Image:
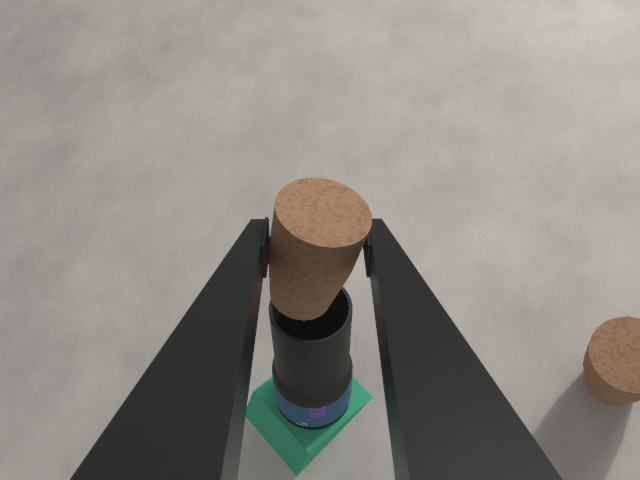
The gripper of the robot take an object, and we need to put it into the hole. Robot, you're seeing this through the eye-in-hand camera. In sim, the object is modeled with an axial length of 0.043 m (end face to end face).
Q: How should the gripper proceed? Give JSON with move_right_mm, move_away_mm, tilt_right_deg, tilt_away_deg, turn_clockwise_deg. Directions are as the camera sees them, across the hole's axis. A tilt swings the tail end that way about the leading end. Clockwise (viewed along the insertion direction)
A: {"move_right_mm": 3.8, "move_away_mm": 6.9, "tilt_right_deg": -12, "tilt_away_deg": -4, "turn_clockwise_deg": 0}
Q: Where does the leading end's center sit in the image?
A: (300, 295)
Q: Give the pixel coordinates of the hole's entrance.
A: (310, 307)
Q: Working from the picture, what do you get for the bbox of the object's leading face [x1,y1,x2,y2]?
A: [269, 271, 330, 320]
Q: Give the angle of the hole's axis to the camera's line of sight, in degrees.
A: 33°
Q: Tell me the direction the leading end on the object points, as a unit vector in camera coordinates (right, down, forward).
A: [-0.20, 0.68, 0.71]
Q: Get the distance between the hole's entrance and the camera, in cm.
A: 23.9 cm
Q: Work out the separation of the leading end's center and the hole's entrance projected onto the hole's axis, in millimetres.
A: 18.7 mm
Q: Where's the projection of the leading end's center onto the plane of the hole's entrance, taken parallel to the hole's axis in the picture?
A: (301, 322)
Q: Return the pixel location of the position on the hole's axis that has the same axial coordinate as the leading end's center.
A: (309, 279)
